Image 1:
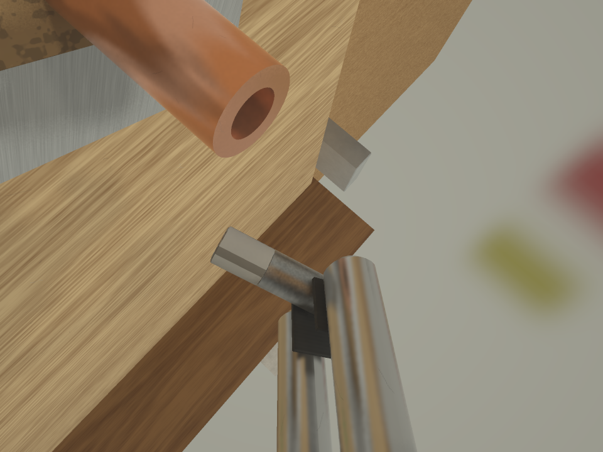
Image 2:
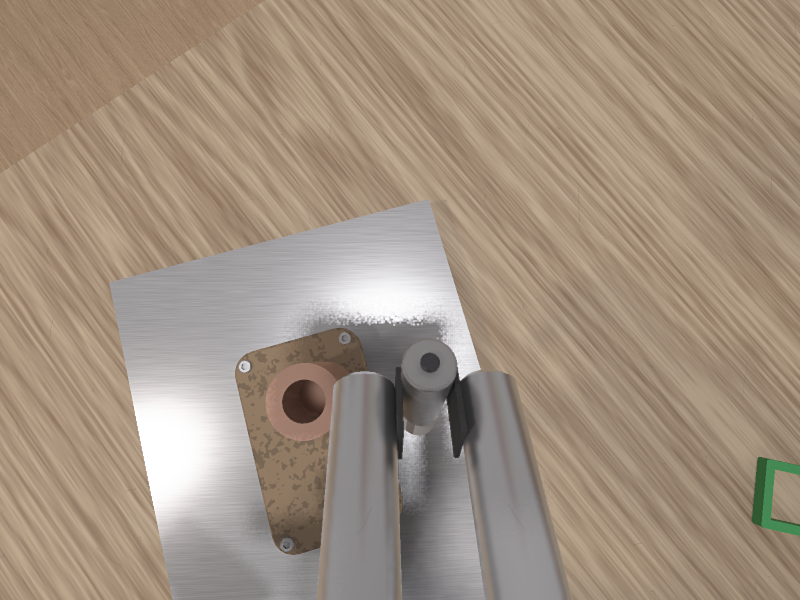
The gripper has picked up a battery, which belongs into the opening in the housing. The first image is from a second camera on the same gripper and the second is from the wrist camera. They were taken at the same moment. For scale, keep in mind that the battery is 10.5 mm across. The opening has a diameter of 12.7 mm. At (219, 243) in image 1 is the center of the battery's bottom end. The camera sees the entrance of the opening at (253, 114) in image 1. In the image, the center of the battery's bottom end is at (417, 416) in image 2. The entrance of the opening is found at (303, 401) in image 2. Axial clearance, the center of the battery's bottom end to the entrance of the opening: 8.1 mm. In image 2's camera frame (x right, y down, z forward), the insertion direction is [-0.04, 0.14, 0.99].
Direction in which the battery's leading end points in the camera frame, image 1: [-0.87, -0.47, -0.14]
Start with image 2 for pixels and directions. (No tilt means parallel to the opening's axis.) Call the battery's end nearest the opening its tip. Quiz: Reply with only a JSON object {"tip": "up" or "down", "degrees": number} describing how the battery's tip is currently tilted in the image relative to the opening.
{"tip": "down", "degrees": 20}
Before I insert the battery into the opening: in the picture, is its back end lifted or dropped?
Lifted
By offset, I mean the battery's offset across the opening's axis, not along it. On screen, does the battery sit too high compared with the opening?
No
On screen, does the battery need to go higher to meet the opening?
Yes
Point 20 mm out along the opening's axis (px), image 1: (326, 177)
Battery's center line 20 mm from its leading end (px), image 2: (422, 397)
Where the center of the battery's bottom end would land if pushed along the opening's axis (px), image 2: (415, 412)
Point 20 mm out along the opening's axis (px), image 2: (289, 409)
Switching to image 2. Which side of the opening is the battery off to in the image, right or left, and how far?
Right, 33.0 mm
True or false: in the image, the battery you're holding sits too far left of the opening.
False
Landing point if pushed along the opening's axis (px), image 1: (196, 222)
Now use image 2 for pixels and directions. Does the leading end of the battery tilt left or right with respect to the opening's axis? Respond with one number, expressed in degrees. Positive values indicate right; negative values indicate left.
1
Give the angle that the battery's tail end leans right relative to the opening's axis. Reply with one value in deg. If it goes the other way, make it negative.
-1
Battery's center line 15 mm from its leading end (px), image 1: (271, 270)
